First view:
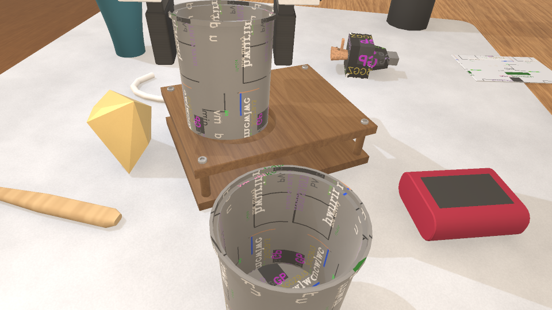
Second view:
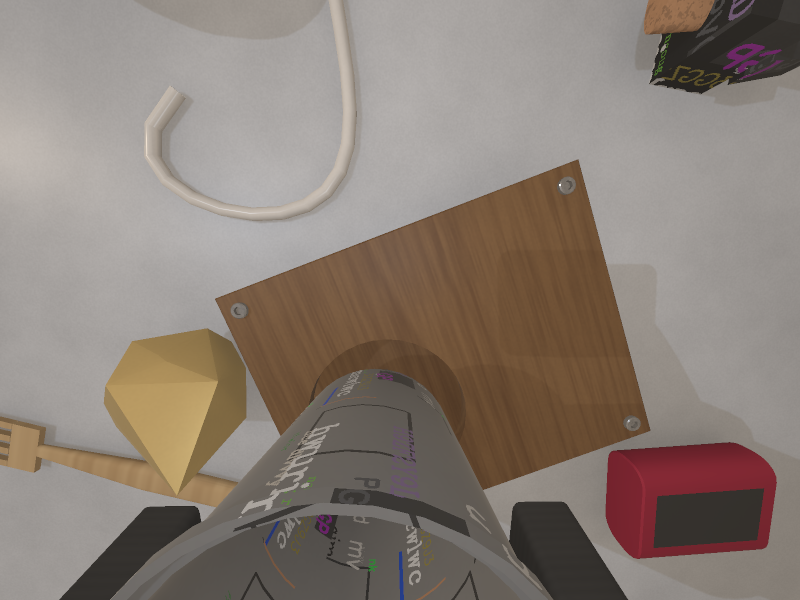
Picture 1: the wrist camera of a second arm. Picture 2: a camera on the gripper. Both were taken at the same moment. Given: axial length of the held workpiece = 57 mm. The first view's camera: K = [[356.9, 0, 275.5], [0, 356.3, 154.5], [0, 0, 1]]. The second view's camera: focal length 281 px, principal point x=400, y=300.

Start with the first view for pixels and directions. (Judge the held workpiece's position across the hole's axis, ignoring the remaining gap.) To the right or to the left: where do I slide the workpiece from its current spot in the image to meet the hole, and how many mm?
To the right, 4 mm

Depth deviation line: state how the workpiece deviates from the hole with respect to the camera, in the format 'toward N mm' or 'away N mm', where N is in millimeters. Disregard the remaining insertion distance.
toward 6 mm

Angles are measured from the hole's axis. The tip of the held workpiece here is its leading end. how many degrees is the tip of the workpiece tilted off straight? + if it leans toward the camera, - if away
+7°
